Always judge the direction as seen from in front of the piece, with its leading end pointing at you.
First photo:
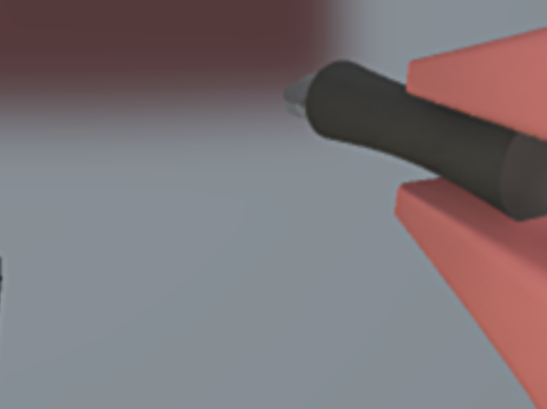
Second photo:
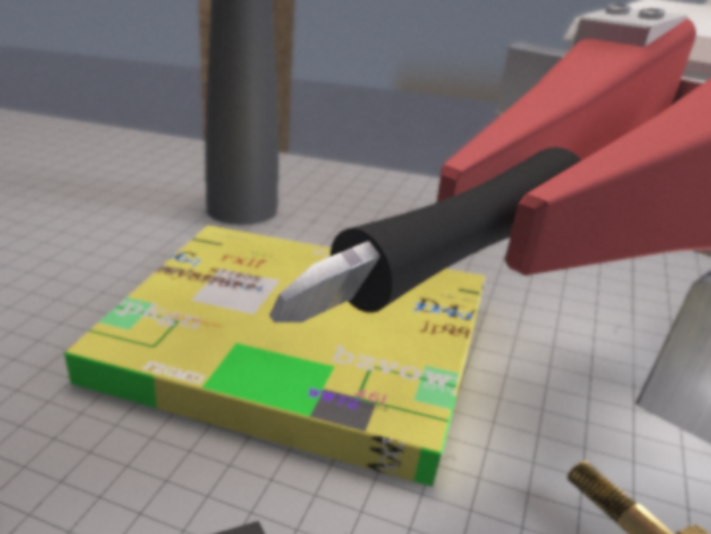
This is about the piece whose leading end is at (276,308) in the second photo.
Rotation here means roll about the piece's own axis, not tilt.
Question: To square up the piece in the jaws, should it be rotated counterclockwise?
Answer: Yes
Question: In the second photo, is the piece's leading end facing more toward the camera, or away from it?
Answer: Toward
